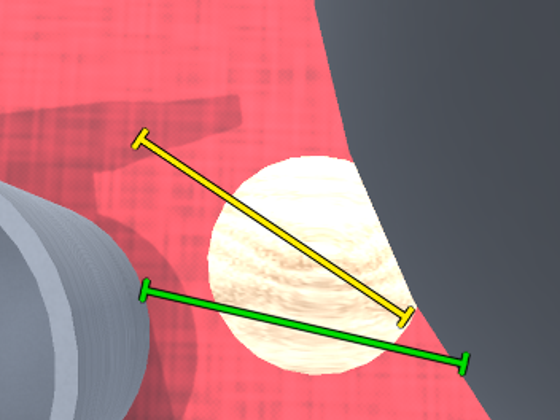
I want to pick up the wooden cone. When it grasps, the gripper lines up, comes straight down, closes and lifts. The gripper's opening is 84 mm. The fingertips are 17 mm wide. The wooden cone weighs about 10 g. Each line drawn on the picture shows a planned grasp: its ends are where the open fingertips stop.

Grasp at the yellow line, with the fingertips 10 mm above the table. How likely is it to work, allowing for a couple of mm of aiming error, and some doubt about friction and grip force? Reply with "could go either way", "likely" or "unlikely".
unlikely
